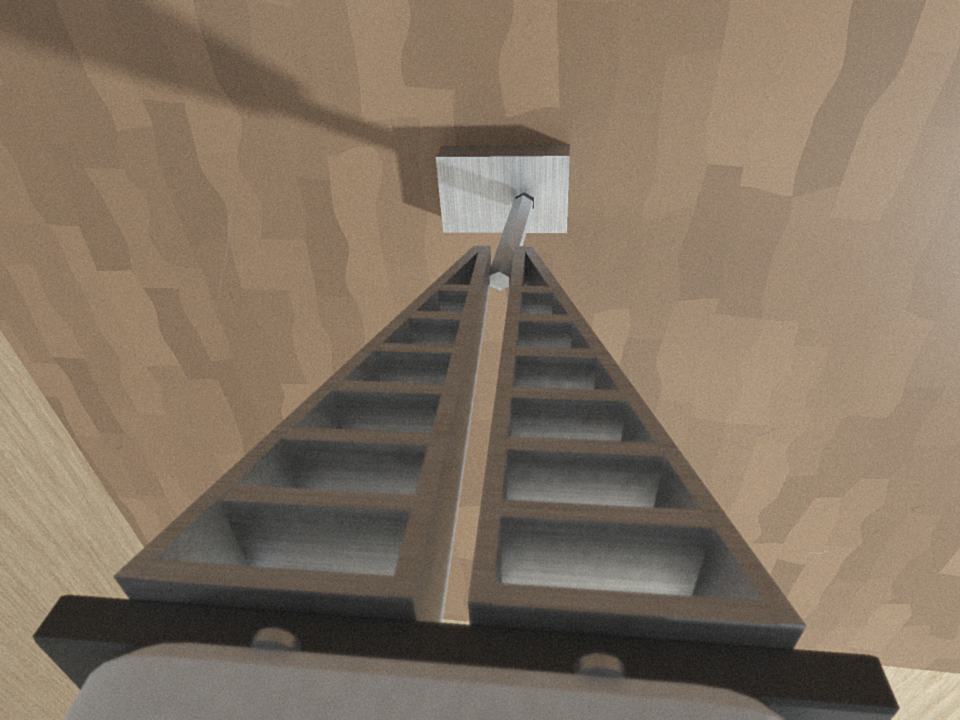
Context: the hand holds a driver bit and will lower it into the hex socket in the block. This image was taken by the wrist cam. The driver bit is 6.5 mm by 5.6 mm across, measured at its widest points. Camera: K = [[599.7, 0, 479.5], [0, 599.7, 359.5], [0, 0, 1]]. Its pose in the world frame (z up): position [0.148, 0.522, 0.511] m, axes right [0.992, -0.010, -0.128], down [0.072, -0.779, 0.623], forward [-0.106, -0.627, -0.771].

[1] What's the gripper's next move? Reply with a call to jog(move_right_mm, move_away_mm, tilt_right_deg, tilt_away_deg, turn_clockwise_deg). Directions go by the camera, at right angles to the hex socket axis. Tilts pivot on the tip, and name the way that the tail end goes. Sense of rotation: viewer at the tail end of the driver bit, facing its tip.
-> jog(0.1, 0.6, 4, -4, -1)
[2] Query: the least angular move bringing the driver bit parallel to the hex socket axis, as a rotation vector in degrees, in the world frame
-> [-3, 4, 0]
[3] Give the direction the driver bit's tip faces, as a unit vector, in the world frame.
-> [0.08, 0.06, -1.00]
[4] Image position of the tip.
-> x=523, y=205
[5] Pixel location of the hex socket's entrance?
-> x=524, y=203
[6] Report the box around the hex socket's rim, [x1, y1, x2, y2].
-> [514, 192, 534, 213]
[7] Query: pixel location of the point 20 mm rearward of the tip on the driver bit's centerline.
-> x=512, y=240
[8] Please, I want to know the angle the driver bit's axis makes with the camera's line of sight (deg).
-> 29
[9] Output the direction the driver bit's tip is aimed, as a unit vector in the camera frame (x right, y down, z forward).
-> [0.20, -0.66, 0.72]
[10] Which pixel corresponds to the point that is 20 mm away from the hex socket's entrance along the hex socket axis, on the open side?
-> x=518, y=234
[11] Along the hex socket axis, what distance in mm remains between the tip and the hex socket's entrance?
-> 2.9 mm
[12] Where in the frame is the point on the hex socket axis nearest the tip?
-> x=523, y=207
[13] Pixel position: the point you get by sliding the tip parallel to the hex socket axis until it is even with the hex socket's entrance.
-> x=524, y=201
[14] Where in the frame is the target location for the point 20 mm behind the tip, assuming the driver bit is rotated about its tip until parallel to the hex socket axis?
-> x=518, y=236
